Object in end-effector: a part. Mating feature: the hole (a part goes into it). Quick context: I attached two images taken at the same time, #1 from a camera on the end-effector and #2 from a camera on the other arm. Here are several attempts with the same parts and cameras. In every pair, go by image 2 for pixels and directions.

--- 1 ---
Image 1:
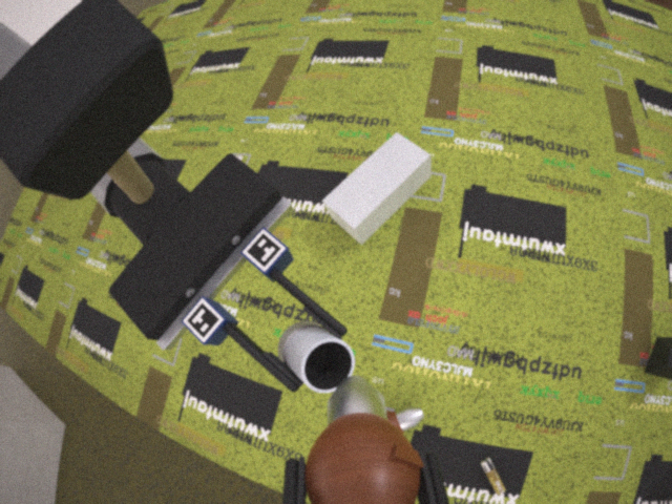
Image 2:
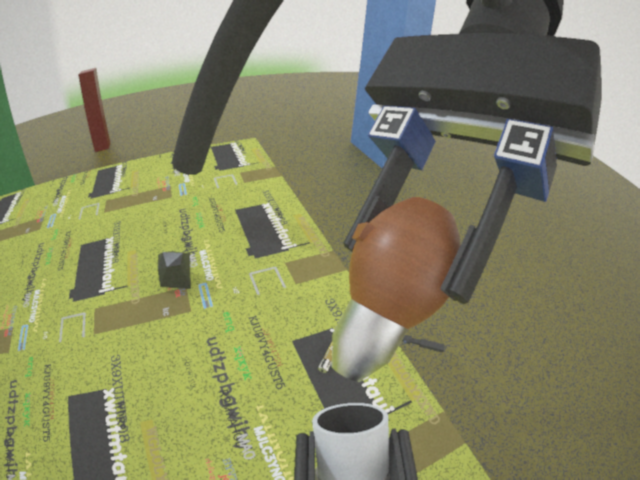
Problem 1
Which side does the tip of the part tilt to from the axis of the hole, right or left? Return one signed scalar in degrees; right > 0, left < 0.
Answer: -33
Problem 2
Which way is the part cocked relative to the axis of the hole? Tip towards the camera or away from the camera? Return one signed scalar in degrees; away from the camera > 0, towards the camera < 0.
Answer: -2
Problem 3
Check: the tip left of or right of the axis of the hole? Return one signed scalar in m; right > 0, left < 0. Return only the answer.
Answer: -0.0004
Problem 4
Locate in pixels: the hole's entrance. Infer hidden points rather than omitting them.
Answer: (350, 418)
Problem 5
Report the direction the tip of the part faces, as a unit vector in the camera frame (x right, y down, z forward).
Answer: [-0.47, 0.88, -0.07]
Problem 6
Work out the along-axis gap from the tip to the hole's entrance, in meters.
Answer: 0.0152 m

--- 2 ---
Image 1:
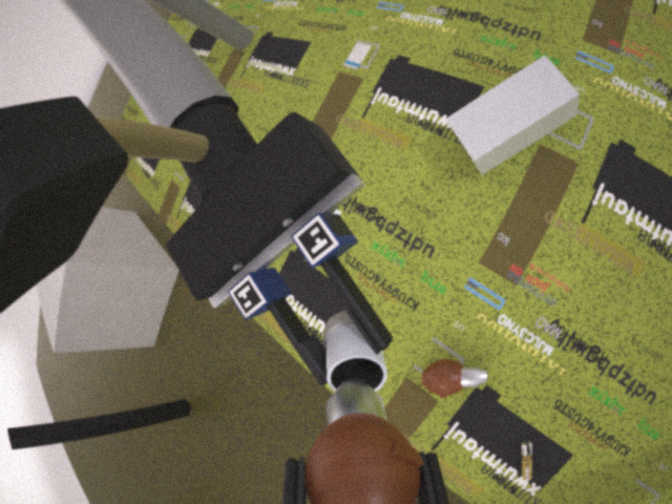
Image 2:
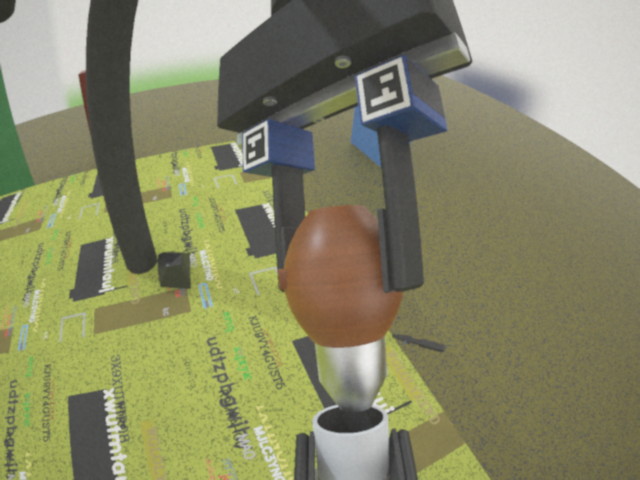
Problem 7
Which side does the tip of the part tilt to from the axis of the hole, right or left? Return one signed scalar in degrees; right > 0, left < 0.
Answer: 2
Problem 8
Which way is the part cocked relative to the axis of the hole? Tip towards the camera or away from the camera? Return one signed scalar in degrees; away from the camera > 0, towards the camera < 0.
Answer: 1
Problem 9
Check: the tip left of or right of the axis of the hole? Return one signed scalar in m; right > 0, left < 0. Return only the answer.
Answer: 0.0023
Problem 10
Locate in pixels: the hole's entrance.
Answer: (350, 418)
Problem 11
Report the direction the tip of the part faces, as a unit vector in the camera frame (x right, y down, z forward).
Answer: [0.11, 0.99, -0.04]
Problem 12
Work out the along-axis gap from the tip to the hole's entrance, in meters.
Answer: 0.0055 m

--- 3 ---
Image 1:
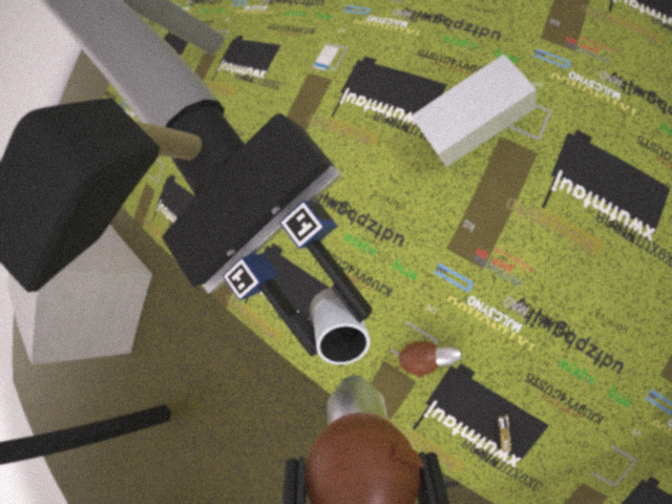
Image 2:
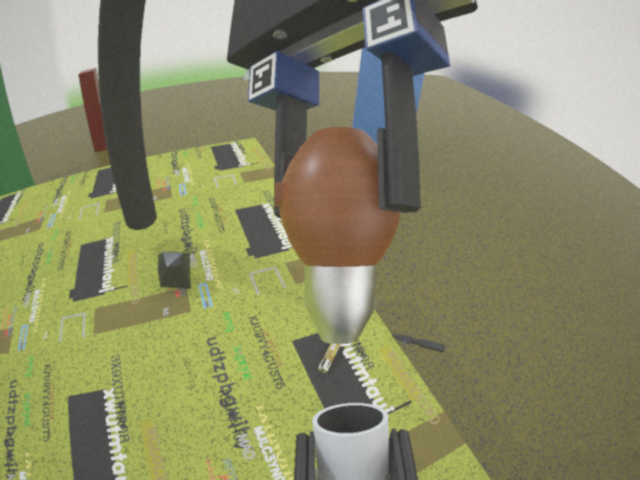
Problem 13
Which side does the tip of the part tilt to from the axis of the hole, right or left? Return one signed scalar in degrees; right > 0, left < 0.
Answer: -5
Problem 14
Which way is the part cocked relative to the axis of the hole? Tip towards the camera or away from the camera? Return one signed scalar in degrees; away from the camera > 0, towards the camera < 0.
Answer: 3
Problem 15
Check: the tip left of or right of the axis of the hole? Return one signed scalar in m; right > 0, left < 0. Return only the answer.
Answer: -0.0016
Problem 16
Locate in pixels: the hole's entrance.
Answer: (350, 418)
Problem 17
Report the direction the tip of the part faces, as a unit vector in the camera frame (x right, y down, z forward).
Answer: [0.00, 1.00, -0.01]
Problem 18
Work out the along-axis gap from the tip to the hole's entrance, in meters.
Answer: 0.0299 m
